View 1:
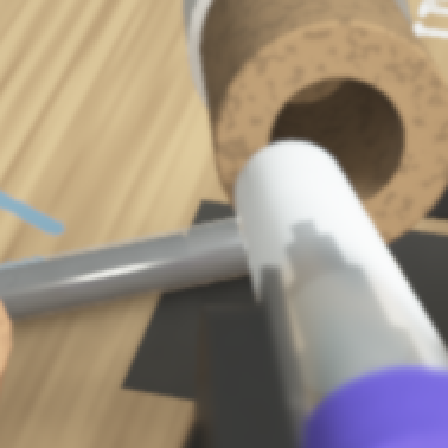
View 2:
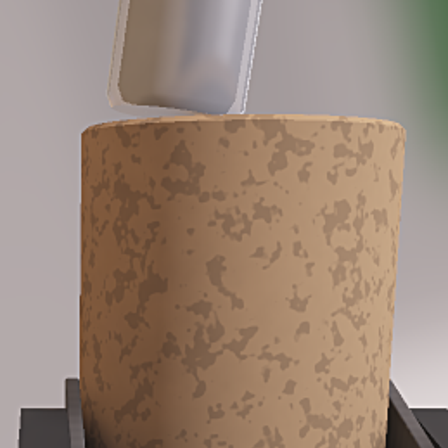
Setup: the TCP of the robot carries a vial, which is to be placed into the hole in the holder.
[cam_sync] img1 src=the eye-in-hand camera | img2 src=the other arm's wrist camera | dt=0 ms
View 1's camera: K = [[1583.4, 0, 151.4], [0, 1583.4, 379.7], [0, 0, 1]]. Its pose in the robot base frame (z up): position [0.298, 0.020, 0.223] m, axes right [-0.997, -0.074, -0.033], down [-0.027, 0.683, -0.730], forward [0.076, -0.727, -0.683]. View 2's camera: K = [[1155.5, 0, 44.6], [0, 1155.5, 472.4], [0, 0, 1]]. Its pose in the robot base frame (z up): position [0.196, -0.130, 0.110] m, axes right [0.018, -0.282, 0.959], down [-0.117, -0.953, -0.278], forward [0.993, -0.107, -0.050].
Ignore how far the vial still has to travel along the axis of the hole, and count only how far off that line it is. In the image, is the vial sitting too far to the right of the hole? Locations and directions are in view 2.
No
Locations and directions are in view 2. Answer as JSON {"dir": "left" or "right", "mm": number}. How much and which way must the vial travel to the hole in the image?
{"dir": "right", "mm": 5.6}
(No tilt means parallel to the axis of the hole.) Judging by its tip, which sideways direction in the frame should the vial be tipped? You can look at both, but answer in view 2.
Right
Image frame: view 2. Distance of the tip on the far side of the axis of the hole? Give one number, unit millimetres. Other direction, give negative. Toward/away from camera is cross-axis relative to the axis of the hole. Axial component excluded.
4.3
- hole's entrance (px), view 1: (336, 144)
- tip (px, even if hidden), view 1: (289, 195)
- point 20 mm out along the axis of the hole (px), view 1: (361, 211)
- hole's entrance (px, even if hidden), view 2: (240, 129)
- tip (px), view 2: (173, 115)
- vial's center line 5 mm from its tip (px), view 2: (182, 54)
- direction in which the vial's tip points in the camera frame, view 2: [-0.13, 0.97, 0.20]
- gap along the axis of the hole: 1.5 mm
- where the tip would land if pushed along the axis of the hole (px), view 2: (172, 133)
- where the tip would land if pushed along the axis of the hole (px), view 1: (288, 190)
